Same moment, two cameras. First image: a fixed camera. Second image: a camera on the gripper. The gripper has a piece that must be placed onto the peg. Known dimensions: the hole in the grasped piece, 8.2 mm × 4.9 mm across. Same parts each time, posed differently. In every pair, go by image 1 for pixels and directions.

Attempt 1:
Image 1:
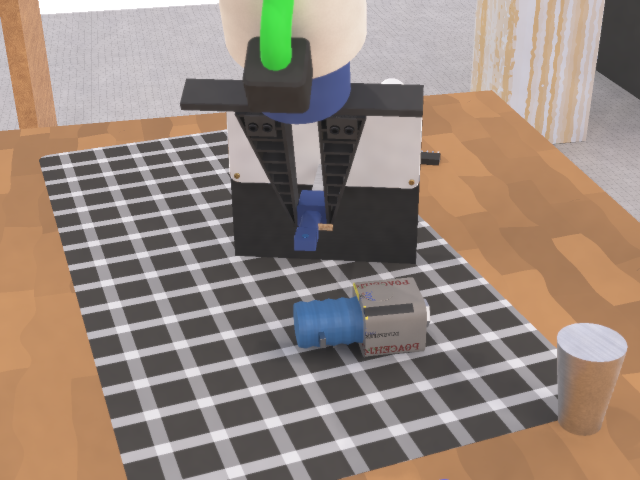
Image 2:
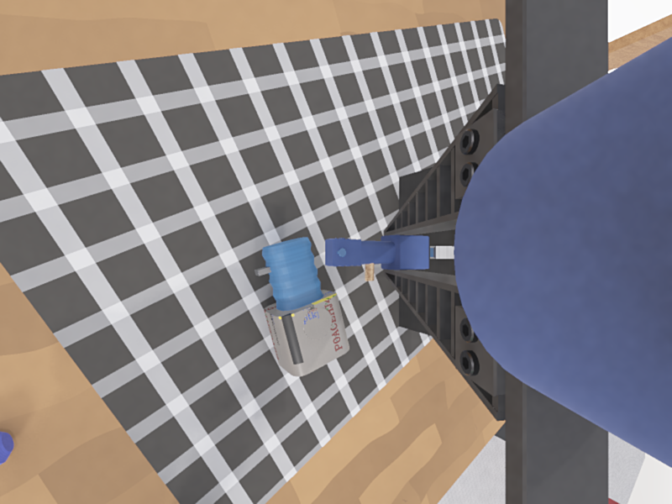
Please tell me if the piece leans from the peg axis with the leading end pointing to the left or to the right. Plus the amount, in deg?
0°

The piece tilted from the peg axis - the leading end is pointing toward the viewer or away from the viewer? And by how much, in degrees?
0°
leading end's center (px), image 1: (315, 200)

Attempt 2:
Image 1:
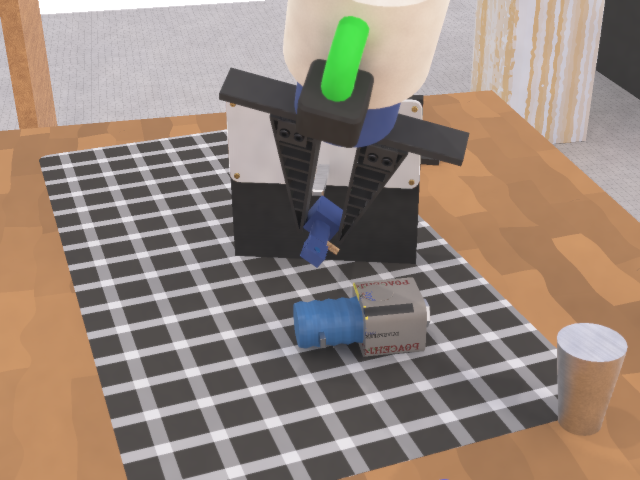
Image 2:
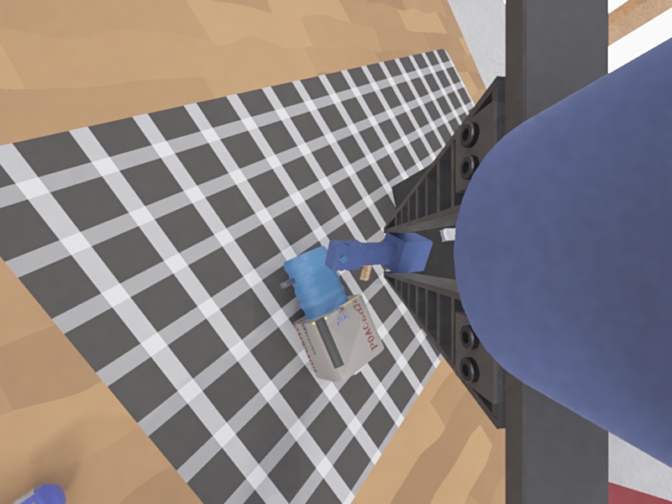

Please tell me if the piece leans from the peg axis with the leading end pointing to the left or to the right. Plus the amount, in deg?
2° right

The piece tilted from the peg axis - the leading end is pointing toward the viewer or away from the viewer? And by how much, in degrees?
1° toward
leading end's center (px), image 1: (326, 211)
